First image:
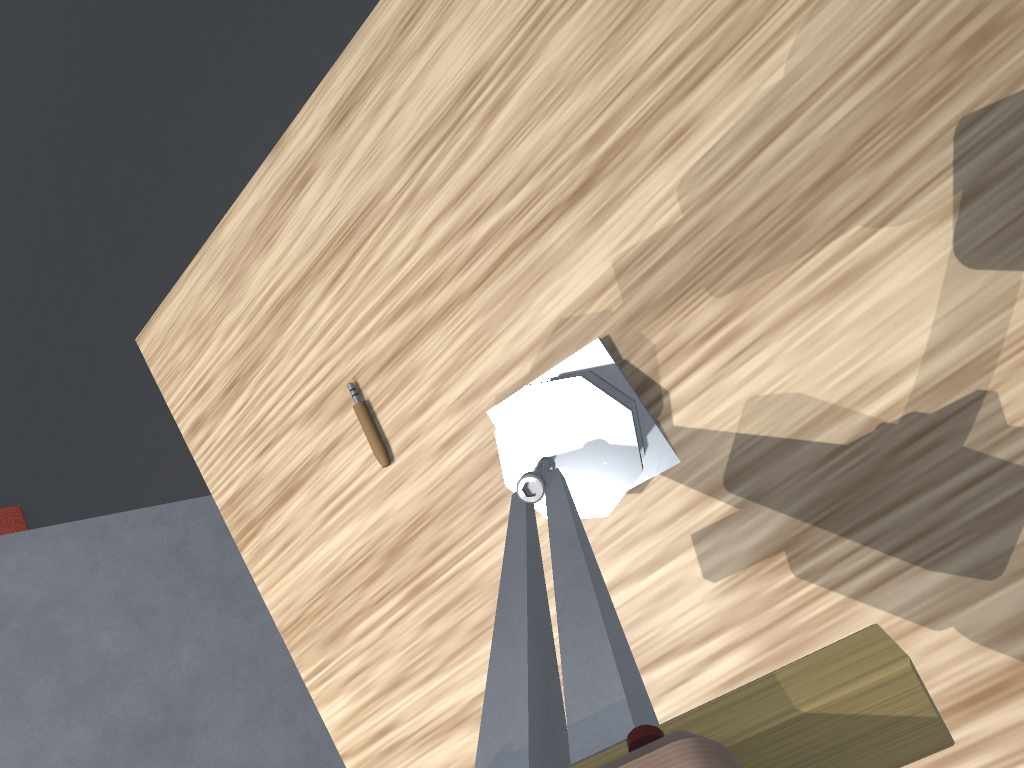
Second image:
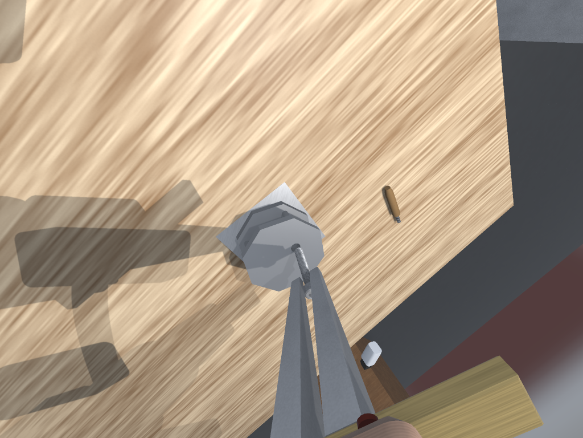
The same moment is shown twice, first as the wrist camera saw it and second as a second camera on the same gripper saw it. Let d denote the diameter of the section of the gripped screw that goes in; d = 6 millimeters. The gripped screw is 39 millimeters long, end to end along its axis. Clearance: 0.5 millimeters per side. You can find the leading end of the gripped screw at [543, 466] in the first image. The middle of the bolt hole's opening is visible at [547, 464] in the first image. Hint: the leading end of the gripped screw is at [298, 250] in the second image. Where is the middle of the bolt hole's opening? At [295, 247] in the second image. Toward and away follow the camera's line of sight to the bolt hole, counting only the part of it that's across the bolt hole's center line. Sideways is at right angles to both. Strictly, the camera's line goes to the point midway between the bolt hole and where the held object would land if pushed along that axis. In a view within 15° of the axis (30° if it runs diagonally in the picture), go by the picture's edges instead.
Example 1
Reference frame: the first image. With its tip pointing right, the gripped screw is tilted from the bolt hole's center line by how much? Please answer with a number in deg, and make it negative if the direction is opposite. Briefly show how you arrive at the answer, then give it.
Tip at [543, 466]
30 mm back along its center line: [533, 483]
If it were straight, that would be at [522, 490]
The difference has a component of 11.5 px right
At about 2.85 px/mm, that's 11.5 / 2.85 = 4.0 mm
Its back end leans asin(4.0 / 30) = 8° that way, so its tip points left
=> -8

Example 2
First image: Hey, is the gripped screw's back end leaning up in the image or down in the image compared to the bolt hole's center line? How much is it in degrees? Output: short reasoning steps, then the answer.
Tip at [543, 466]
30 mm back along its center line: [533, 483]
If it were straight, that would be at [522, 490]
The difference has a component of 7.9 px up in the image
At about 2.87 px/mm, that's 7.9 / 2.87 = 2.8 mm
Its back end leans asin(2.8 / 30) = 5° that way, so its tip points down in the image
=> Up, 5°

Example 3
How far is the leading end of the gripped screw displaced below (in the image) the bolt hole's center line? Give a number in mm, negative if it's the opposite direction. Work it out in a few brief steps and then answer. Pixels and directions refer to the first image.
Tip at [543, 466], bolt hole at [547, 464]
Gap along the axis ≈ 4.0 mm
Pushed straight in, it lands at [545, 464]
Its miss has a component of 0.4 px up in the image
Scale that way ≈ 2.39 px/mm
Offset = 0.4 / 2.39 = 0.2 mm
=> -0.2

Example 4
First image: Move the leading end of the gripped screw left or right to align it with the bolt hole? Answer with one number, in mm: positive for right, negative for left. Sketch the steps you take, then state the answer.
Tip at [543, 466], bolt hole at [547, 464]
Gap along the axis ≈ 4.0 mm
Pushed straight in, it lands at [545, 464]
Its miss has a component of 1.5 px left
Scale that way ≈ 2.39 px/mm
Offset = 1.5 / 2.39 = 0.6 mm
=> 0.6
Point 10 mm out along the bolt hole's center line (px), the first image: [541, 471]
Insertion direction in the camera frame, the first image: [0.31, -0.09, 0.95]
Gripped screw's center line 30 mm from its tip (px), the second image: [309, 282]
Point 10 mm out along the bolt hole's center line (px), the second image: [300, 255]
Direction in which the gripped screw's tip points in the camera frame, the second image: [-0.18, -0.53, 0.83]
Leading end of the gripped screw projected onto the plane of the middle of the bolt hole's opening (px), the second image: [296, 247]
